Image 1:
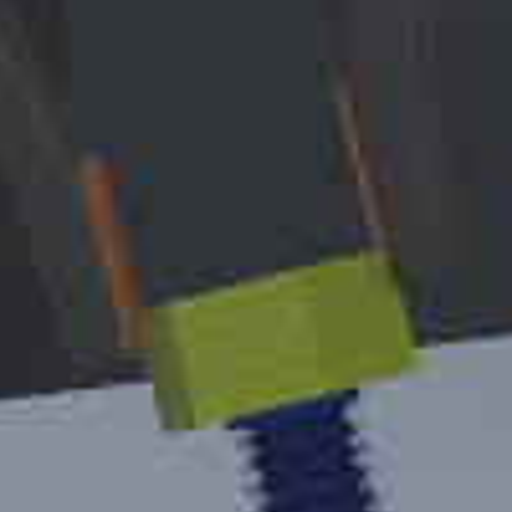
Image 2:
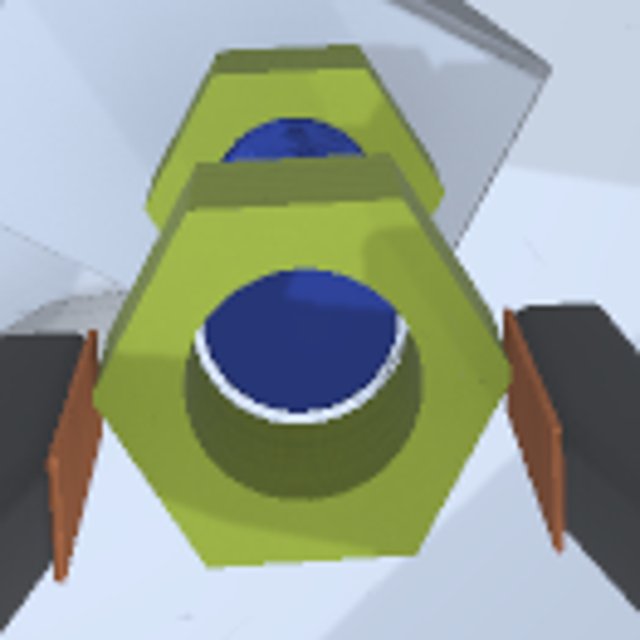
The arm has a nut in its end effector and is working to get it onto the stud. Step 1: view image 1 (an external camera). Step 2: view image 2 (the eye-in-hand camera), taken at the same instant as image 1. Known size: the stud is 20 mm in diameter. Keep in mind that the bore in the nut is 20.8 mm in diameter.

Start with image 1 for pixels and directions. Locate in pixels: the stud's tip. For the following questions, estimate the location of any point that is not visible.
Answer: [291, 403]
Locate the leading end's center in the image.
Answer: [291, 402]
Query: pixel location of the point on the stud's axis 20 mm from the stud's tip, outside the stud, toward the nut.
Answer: [254, 260]
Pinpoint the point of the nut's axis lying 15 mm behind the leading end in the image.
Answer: [263, 295]
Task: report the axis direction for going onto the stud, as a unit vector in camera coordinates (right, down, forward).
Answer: [0.25, 0.97, -0.03]
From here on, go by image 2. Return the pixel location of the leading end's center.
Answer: [300, 319]
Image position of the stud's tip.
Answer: [300, 319]
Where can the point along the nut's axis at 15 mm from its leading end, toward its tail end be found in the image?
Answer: [303, 377]
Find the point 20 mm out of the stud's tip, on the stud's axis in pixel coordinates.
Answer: [304, 398]
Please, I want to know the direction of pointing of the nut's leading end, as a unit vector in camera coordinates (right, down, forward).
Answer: [-0.05, -0.13, 0.99]
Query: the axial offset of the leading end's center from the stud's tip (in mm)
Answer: 0.1 mm
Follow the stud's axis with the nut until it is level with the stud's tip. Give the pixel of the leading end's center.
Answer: [300, 319]
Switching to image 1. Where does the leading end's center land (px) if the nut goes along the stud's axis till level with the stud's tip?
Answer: [291, 403]
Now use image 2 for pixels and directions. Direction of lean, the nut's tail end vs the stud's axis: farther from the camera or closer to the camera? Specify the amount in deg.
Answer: 0°
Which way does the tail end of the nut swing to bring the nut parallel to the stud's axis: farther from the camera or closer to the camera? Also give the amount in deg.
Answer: 0°
